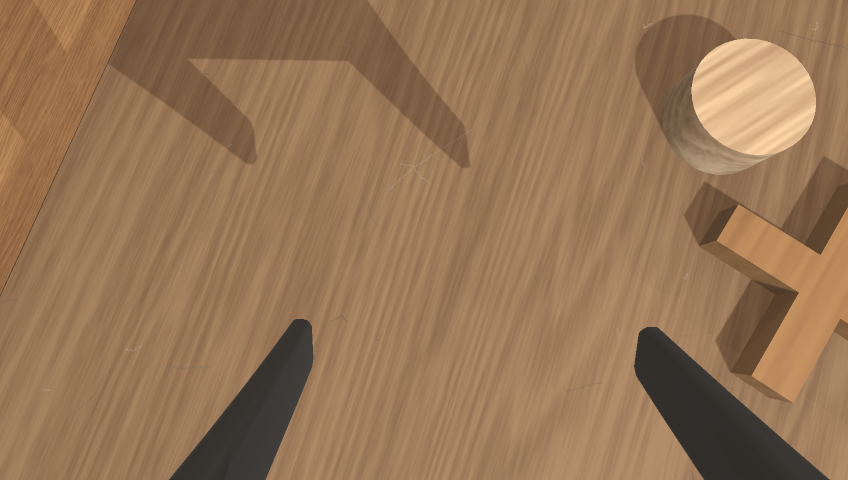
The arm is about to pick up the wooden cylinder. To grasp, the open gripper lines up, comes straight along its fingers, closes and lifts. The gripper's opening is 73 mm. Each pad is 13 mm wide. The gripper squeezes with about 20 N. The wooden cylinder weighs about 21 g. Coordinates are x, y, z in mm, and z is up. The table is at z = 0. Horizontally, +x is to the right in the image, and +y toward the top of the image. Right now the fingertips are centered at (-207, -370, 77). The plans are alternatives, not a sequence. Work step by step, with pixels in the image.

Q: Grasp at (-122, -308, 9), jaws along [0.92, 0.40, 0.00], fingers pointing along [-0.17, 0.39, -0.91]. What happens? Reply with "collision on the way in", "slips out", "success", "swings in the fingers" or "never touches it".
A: Open fingertips: (597, 208) and (773, 131)
Their height above the table: 9 mm
Way in: a finger hits the wooden cylinder at (807, 127).
Answer: collision on the way in

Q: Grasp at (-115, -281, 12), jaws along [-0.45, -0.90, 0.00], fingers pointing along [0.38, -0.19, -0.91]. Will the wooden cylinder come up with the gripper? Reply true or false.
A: Open fingertips: (667, 182) and (740, 16)
Their height above the table: 12 mm
Way in: clear.
The fingers overlap it by 15 mm from their tips.
Width at the pads: 39 mm
Once gripped, the pads press on it about 20° from head-on.
Weight: about 21 g
Center of mass: (734, 109)
The pads can hold that.
Answer: true
